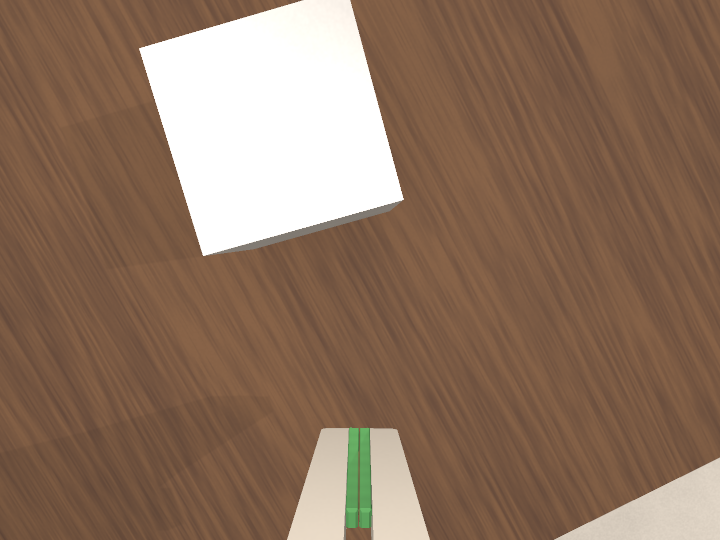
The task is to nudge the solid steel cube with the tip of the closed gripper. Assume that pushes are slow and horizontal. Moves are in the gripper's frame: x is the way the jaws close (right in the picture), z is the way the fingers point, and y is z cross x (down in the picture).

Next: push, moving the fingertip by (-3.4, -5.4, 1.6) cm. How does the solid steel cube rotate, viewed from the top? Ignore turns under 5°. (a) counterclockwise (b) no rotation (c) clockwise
c

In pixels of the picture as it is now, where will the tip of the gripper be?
(209, 192)

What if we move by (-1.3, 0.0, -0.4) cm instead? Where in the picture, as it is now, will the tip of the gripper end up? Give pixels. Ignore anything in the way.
(300, 448)

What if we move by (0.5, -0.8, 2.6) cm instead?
(378, 349)

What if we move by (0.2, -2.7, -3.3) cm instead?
(371, 451)
